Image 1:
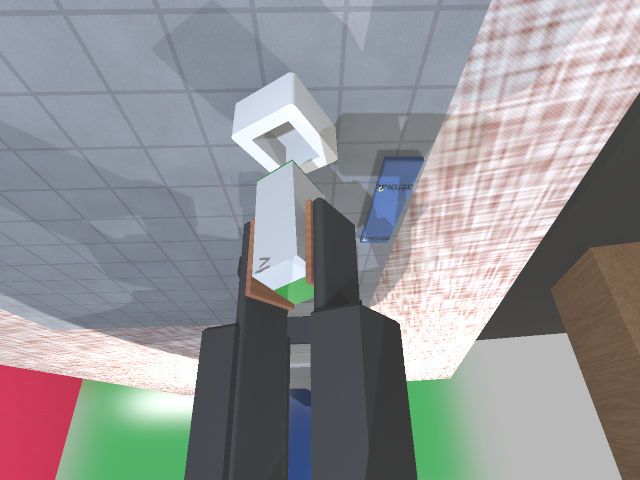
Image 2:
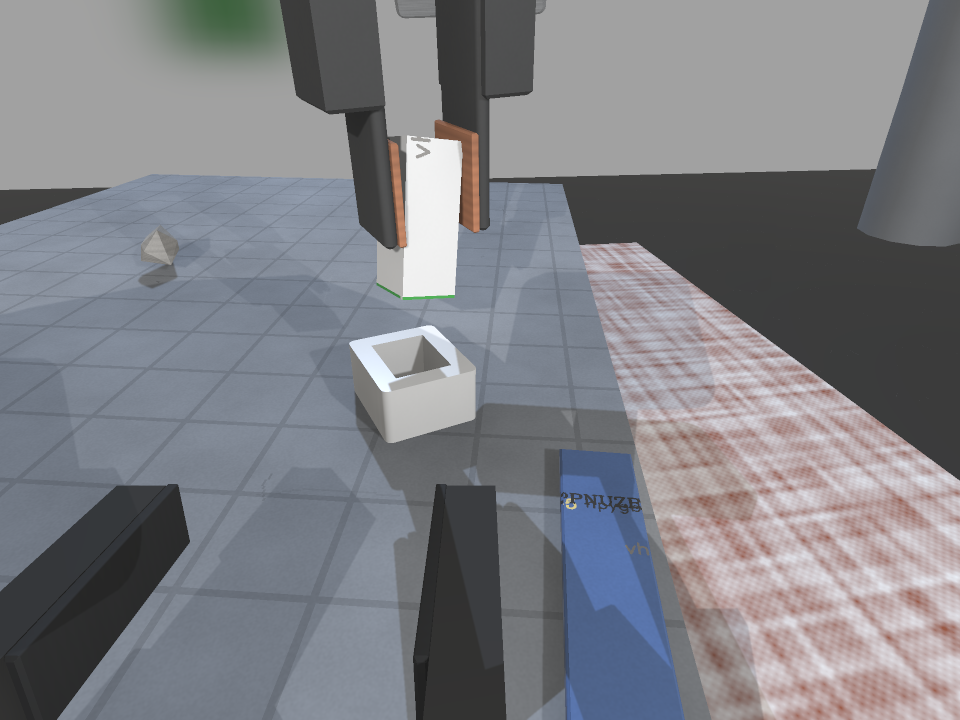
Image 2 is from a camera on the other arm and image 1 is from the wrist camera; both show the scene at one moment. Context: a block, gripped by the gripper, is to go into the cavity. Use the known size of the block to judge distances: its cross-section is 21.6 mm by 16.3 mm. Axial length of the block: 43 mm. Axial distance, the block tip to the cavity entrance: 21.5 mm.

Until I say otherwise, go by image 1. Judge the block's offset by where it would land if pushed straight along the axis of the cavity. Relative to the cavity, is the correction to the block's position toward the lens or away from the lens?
Away from the lens
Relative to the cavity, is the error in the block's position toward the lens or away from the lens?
Toward the lens
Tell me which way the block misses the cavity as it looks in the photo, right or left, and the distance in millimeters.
Right, 2.1 millimeters
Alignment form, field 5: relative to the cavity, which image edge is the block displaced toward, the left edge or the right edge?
Right edge
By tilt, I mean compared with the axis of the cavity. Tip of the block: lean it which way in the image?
Right
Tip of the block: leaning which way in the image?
Left
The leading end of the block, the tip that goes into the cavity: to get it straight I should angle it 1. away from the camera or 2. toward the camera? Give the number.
2
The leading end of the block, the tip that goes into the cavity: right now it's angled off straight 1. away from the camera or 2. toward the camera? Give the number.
1
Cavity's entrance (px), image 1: (286, 148)
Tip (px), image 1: (291, 188)
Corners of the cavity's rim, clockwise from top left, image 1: (251, 139), (288, 120), (320, 156), (285, 171)
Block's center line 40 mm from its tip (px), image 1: (295, 274)
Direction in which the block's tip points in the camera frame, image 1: [-0.08, -0.76, 0.65]
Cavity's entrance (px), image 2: (410, 355)
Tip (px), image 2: (414, 291)
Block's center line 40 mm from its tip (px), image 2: (419, 150)
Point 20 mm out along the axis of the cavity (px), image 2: (406, 296)
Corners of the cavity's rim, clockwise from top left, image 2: (371, 345), (422, 334), (451, 365), (395, 378)
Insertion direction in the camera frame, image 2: [-0.01, 0.88, 0.48]
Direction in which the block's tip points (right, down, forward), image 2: [-0.07, 0.95, 0.31]
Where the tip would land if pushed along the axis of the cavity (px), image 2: (417, 353)
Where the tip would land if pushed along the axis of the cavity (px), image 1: (292, 146)
